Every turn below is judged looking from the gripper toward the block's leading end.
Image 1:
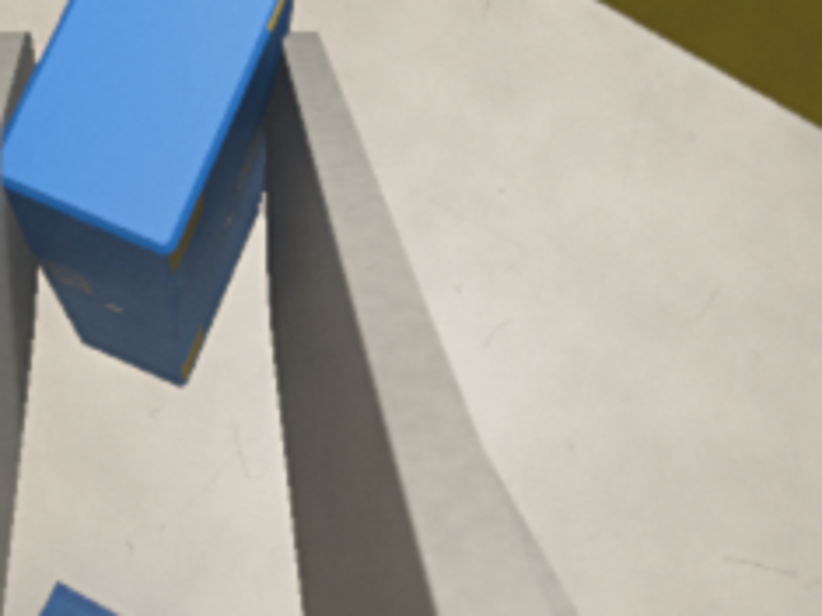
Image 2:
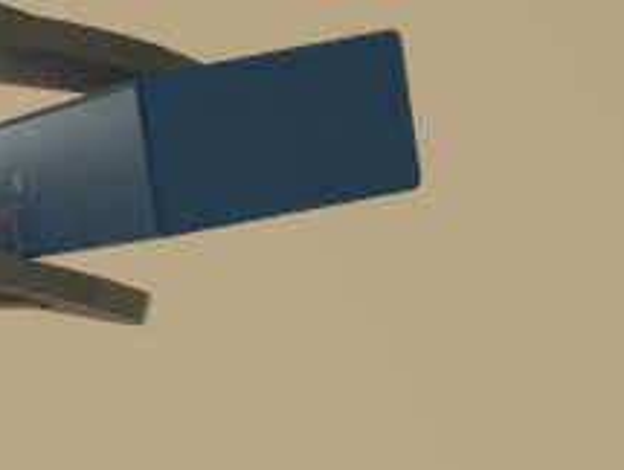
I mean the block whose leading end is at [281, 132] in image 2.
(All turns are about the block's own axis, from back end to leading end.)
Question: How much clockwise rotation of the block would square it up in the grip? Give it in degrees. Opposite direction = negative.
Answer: -23.8
